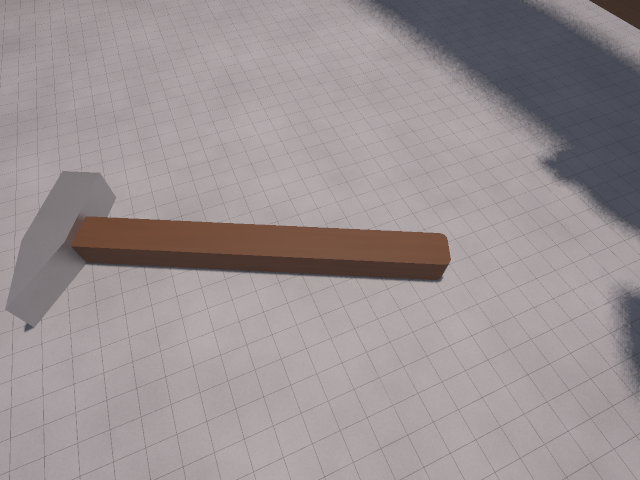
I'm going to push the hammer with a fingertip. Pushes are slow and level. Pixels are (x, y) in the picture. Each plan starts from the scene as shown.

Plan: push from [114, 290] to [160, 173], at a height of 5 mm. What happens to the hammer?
It slides, and turns counterclockwise by about 65° (seen from above).

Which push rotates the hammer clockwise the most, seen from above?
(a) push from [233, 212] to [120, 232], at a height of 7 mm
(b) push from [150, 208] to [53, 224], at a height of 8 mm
(a)

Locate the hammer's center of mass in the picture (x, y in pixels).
[92, 233]
